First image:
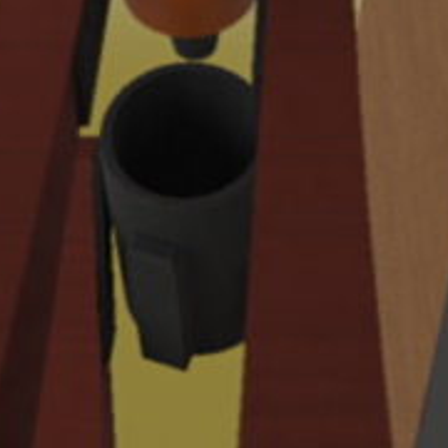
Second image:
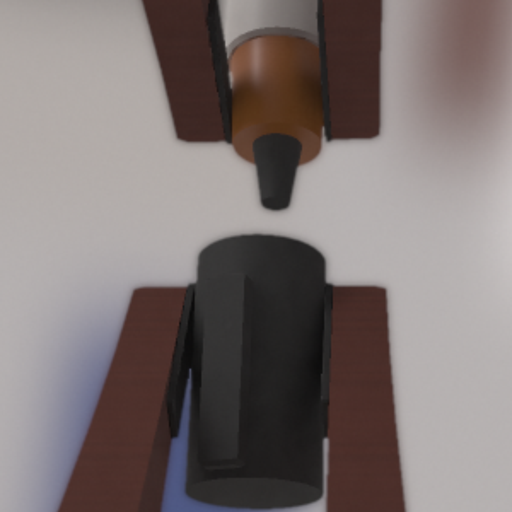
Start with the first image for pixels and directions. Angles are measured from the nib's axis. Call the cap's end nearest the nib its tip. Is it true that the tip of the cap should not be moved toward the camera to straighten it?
Yes
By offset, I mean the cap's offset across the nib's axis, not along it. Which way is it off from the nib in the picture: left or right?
Left
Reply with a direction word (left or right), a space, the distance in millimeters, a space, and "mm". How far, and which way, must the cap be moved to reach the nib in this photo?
right 1.5 mm
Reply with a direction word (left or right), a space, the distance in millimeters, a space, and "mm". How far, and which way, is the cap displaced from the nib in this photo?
left 1.5 mm
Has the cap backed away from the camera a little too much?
No
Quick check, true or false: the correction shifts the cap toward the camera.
False
